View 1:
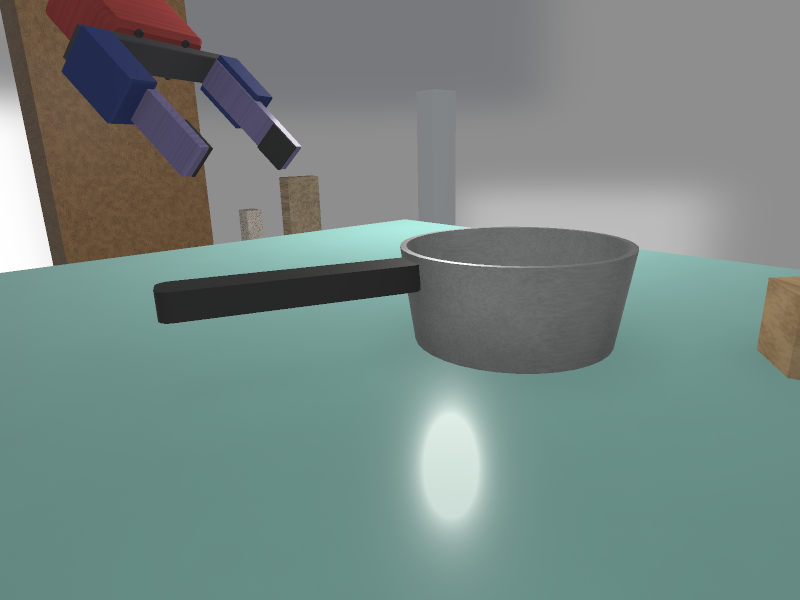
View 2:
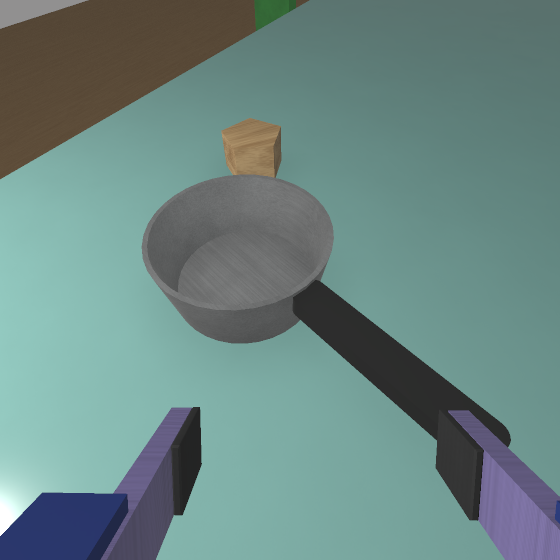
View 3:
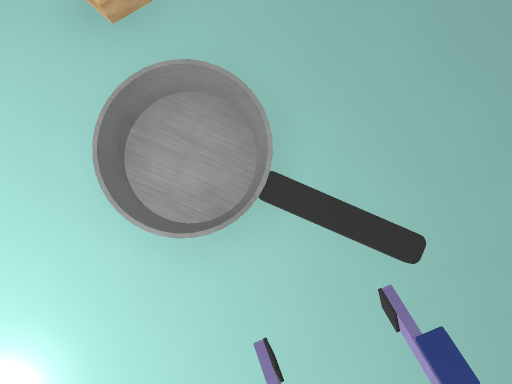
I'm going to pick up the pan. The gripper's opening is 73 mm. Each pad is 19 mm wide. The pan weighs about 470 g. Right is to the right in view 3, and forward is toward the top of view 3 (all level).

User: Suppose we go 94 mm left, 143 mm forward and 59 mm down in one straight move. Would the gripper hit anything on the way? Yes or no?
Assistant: Yes
